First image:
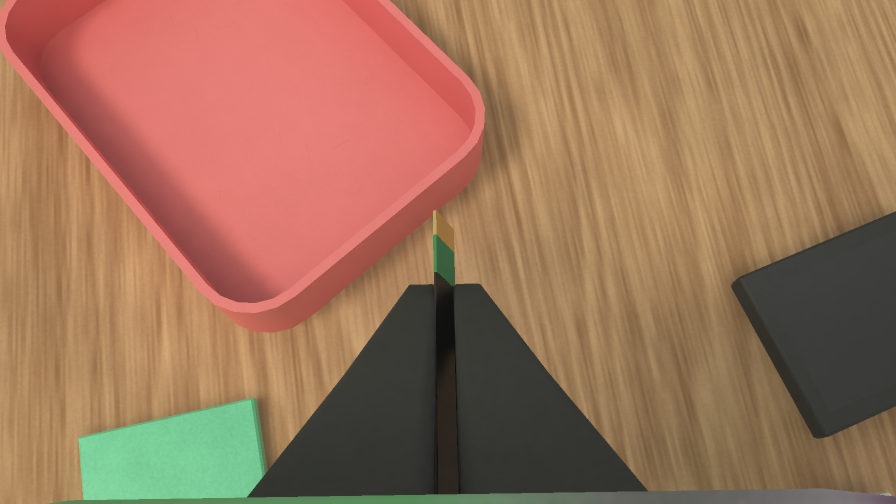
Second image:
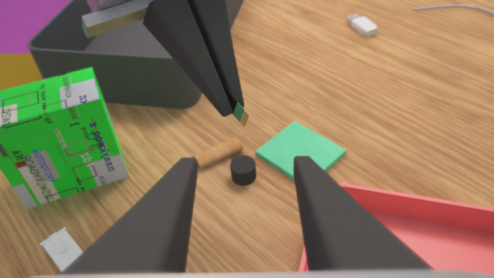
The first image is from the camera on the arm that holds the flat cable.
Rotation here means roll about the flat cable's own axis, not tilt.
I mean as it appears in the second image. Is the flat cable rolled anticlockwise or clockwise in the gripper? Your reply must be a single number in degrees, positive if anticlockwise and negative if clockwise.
-22

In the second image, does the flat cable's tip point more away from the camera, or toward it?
Toward

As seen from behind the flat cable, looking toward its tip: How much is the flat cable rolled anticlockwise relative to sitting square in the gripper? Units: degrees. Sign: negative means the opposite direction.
22
